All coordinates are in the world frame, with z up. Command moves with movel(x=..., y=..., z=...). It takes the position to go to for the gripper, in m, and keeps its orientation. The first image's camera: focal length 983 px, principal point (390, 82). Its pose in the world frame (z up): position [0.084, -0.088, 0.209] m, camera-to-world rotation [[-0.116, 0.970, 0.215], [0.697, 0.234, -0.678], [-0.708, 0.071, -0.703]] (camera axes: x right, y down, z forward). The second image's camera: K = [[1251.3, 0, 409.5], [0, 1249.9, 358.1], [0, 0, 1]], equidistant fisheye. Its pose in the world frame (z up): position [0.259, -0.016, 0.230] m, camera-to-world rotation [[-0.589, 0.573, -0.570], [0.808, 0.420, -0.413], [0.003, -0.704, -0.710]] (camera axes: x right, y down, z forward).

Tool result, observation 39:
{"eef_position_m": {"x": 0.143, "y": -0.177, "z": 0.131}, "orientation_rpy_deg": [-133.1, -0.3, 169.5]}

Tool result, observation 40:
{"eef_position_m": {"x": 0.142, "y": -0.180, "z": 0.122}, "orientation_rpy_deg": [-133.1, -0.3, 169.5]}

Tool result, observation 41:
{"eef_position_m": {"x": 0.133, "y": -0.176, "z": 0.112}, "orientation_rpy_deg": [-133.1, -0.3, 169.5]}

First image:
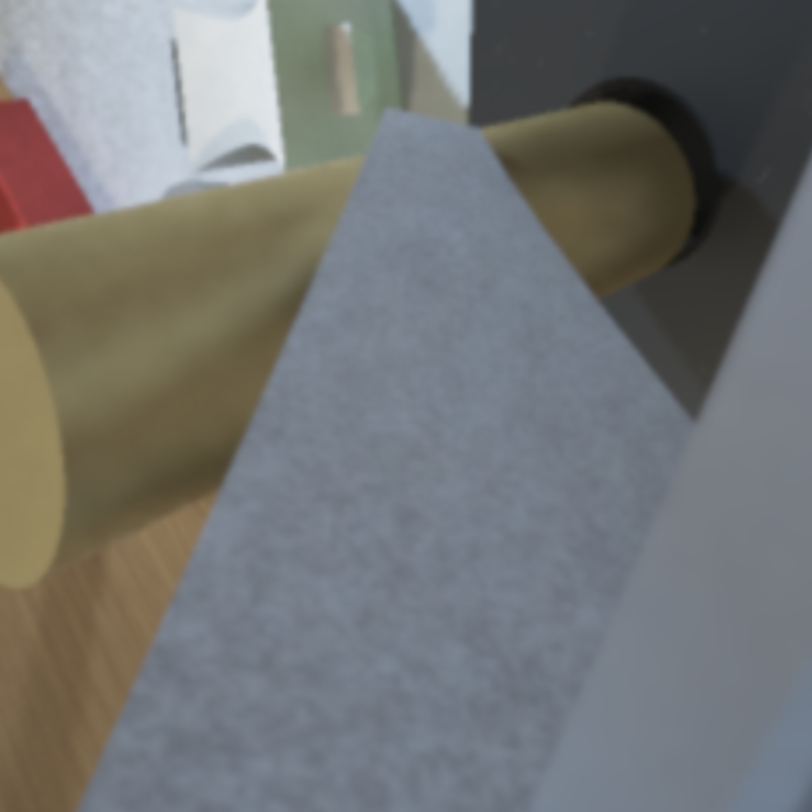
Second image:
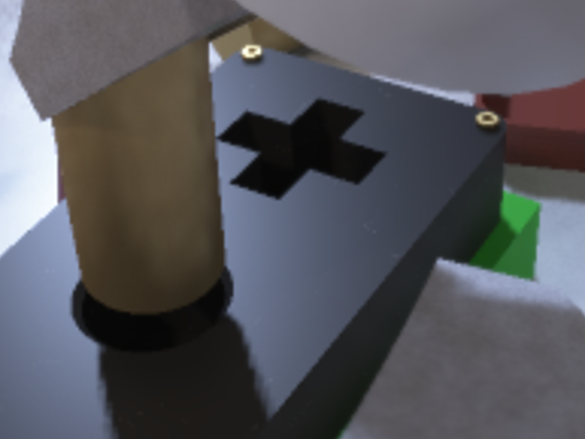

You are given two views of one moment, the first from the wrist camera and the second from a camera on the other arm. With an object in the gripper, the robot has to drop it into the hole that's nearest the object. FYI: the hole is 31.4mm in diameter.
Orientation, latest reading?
[-133.1, -0.3, 169.5]

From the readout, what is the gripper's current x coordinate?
0.133
